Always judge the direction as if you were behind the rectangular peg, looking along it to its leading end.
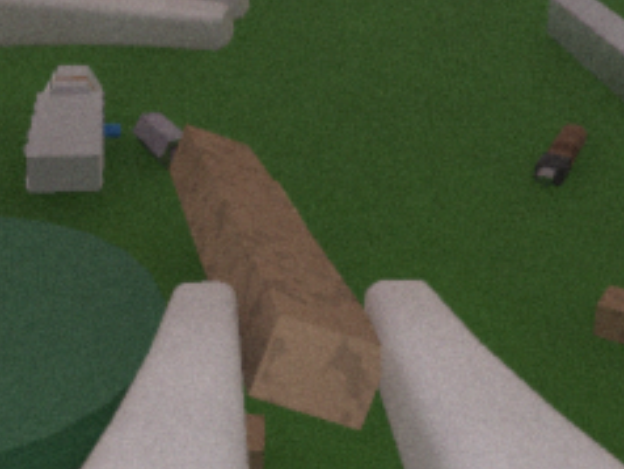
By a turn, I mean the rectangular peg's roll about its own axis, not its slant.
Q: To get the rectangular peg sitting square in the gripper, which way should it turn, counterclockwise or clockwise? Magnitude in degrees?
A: 21.4 deg counterclockwise
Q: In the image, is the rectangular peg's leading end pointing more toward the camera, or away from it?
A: Away
